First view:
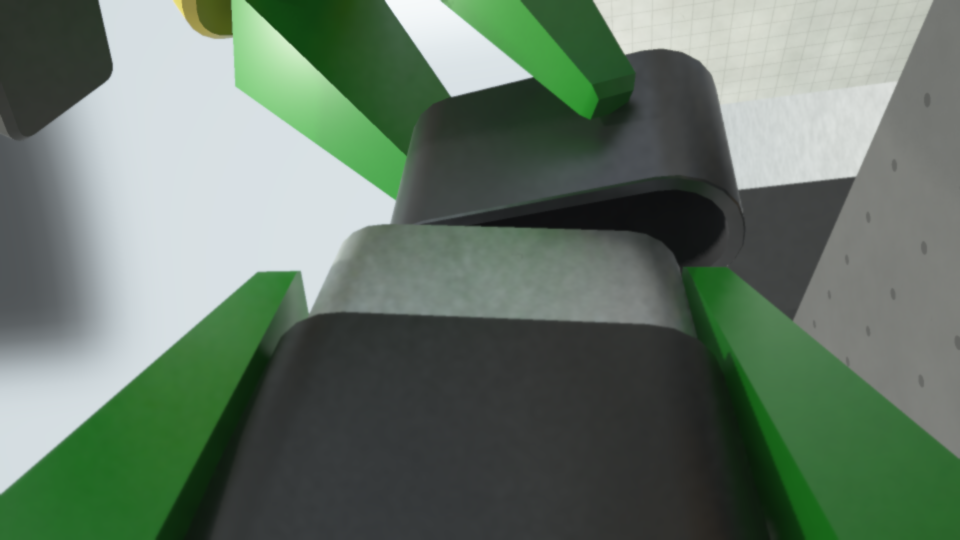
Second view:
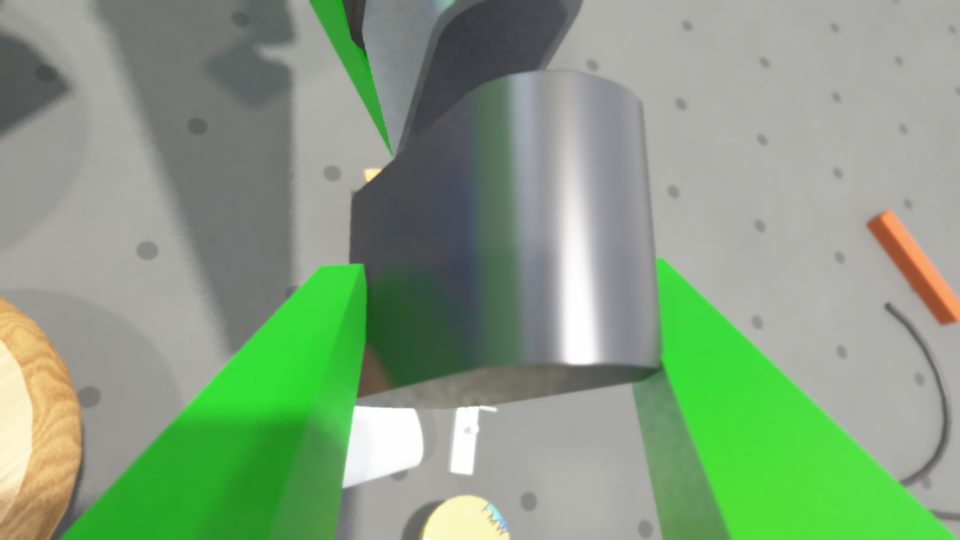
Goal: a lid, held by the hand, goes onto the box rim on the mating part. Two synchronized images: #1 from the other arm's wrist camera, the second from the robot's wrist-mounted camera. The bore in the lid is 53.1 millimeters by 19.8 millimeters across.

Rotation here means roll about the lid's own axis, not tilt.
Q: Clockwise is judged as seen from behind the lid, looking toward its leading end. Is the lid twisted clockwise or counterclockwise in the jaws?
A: Clockwise

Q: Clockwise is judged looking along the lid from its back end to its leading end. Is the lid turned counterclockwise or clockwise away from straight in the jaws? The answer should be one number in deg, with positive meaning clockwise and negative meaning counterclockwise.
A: 32

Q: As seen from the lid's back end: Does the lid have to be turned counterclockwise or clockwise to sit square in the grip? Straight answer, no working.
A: Counterclockwise

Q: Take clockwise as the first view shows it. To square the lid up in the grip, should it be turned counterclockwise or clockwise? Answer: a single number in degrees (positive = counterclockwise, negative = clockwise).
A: -32
